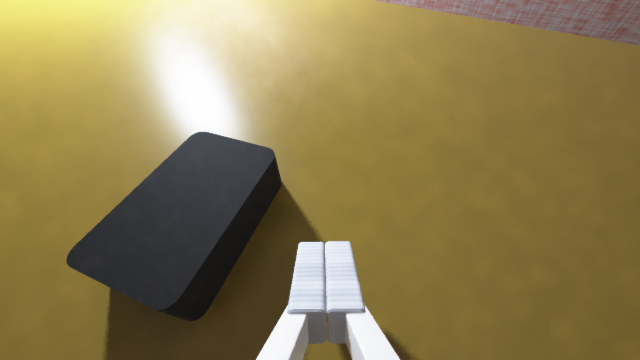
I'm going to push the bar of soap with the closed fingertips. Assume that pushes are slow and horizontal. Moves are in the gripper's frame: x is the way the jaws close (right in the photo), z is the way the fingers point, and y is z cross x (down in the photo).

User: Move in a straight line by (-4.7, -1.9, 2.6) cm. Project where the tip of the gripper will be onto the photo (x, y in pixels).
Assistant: (233, 195)

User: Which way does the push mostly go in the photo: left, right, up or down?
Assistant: left

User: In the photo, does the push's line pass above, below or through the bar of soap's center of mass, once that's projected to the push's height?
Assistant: Above it

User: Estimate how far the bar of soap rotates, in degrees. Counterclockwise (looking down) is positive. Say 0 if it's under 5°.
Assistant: 19

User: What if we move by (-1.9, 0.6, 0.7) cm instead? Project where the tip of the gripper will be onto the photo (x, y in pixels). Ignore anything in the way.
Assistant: (285, 257)
